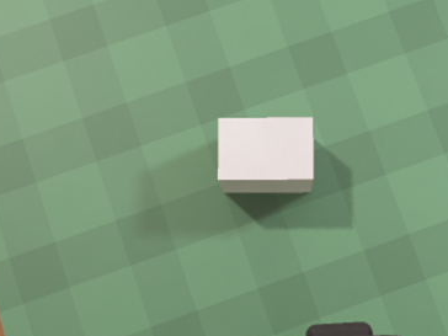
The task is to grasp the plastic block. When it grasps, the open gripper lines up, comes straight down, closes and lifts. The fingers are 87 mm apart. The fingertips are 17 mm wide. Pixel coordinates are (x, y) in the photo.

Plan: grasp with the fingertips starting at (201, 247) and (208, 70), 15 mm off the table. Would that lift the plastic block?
No.
